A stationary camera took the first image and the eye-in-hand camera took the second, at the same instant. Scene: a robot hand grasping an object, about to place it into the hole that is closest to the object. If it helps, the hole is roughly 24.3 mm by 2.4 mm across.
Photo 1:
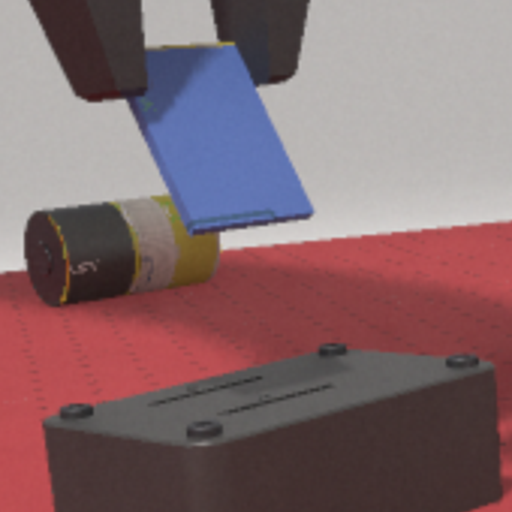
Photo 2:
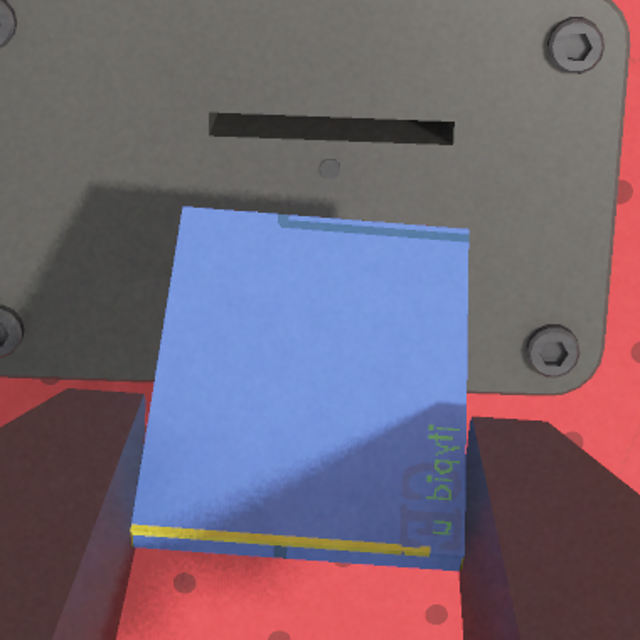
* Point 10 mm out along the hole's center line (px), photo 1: [273, 336]
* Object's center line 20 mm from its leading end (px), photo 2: [308, 417]
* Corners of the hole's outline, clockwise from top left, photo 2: [209, 112], [454, 121], [453, 145], [208, 136]
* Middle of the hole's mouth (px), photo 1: [279, 399]
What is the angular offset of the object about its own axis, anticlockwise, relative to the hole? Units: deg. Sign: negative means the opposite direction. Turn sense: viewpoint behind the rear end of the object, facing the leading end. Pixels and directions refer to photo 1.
-2
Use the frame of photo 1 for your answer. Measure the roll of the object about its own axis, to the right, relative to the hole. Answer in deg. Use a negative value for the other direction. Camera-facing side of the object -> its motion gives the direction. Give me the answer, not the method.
-2
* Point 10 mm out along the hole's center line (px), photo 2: [329, 152]
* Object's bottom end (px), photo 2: [325, 224]
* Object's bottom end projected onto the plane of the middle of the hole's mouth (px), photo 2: [331, 148]
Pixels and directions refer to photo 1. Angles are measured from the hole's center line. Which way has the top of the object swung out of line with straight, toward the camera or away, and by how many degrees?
Away from the camera, 26°
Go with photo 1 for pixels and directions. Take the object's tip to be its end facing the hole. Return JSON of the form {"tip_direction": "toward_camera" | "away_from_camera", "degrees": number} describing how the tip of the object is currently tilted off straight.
{"tip_direction": "toward_camera", "degrees": 26}
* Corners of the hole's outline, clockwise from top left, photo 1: [217, 413], [328, 384], [339, 385], [227, 414]
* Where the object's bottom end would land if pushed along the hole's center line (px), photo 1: [271, 398]
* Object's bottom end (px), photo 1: [254, 224]
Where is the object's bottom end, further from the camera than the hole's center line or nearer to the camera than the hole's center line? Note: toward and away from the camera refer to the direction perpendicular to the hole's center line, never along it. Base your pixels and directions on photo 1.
Further
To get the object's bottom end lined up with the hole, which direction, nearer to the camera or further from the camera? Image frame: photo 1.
Nearer
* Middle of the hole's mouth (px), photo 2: [331, 128]
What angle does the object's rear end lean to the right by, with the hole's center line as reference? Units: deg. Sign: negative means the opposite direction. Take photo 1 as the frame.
-19
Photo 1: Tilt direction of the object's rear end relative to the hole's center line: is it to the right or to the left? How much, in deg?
Left, 19°
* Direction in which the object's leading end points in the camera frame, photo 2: [0.04, -0.76, 0.65]
